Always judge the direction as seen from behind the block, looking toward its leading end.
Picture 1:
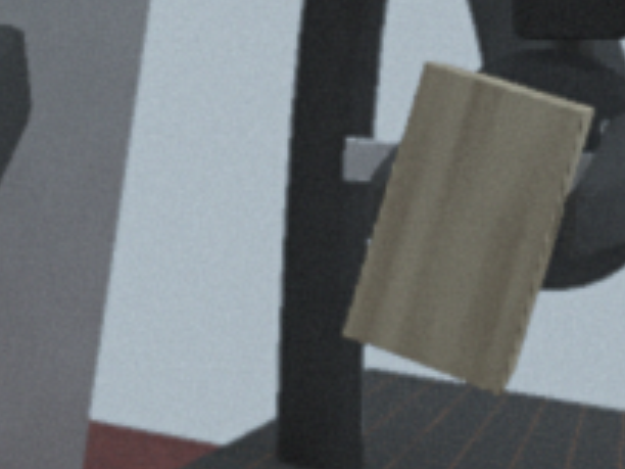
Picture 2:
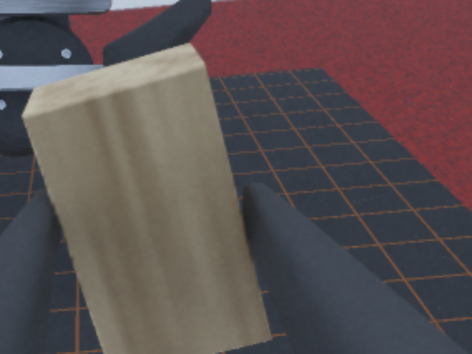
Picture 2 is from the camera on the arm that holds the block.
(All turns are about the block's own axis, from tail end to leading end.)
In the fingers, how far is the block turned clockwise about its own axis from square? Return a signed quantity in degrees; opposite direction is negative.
-15

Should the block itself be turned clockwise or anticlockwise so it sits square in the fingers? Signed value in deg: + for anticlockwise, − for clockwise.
-15

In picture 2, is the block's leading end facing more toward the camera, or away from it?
Away
